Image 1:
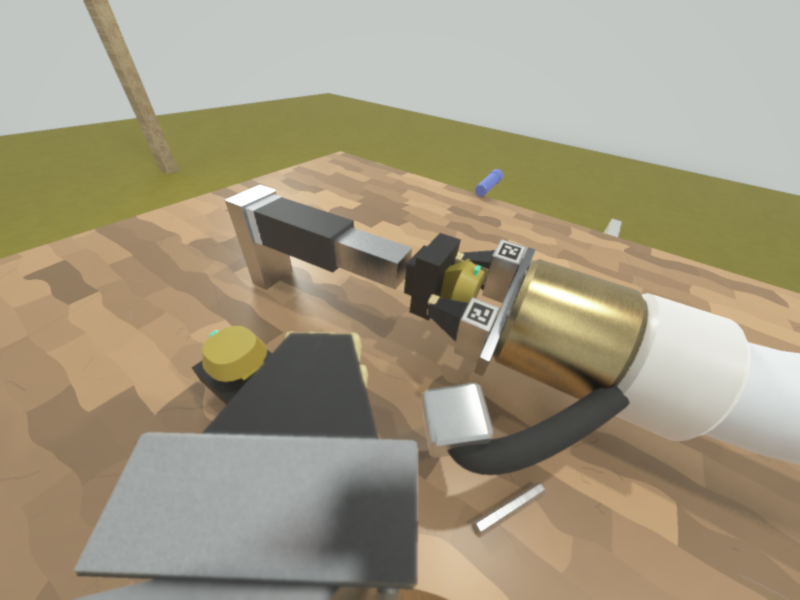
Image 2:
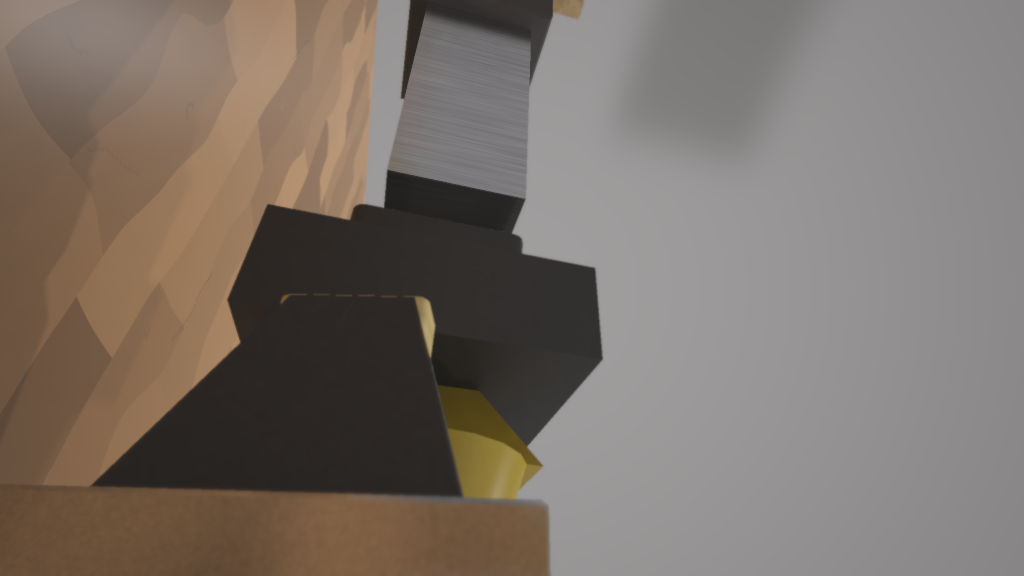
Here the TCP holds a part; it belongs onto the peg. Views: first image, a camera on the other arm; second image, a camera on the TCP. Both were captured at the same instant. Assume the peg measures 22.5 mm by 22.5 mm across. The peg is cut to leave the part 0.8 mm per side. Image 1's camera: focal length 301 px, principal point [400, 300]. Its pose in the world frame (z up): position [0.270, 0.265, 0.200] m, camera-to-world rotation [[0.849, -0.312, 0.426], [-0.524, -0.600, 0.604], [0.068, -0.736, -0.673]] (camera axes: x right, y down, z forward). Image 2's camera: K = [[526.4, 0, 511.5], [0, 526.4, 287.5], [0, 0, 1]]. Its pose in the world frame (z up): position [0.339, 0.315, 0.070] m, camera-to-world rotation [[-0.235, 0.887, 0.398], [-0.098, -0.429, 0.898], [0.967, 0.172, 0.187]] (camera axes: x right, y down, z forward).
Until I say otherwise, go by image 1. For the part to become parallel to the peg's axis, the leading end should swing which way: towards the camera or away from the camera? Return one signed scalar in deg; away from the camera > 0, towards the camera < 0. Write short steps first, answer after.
If it were straight, the part would be seen about 73° from end-on
It's seen about 72° from end-on
Its tail end leans 73 - 72 = 1° towards the camera, so its leading end points away from the camera
Final answer: -1
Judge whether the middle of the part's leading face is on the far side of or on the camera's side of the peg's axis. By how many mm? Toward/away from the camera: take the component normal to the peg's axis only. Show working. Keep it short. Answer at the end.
Image 1: leading end at [414, 269], peg at [403, 268]
Image 2: leading end at [430, 269], peg at [447, 228]
Let g be the gap along the axis, d the offset away from image 1's camera, and s the offset downward in image 1
s ≈ -2.1 mm
In image 1 it looks 6.8 mm out along the axis: 0.95 g + 0.32 d = 6.8
In image 2 it looks -2.0 mm across the axis (right is positive): -0.67 d - 0.74 s = -2.0
Solving: g = 5.4 mm, d = 5.3 mm
Final answer: 5.3 mm to the far side
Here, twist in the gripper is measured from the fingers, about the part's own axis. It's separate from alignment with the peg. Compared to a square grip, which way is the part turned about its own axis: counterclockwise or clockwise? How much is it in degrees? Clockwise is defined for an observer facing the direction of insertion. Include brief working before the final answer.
Across its leading end, its midline runs from [412, 284] to [416, 252]
Square in the fingers, that would run from [414, 281] to [413, 255]
So it's rolled about 15° clockwise
Final answer: 15 degrees clockwise
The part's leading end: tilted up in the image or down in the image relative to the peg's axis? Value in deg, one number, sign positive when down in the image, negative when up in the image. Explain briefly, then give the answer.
Leading end at [414, 269]
30 mm back along its center line: [453, 283]
If it were straight, that would be at [453, 283]
The difference has a component of 0.8 px down in the image
At about 1.48 px/mm, that's 0.8 / 1.48 = 0.5 mm
Its tail end leans asin(0.5 / 30) = 1° that way, so its leading end points up in the image
Final answer: -1
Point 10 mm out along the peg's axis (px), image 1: [416, 273]
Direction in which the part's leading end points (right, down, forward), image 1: [-0.87, -0.37, 0.32]
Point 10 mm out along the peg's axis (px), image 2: [441, 274]
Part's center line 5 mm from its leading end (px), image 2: [426, 292]
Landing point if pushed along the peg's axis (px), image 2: [434, 245]
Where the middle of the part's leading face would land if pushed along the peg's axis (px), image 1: [407, 266]
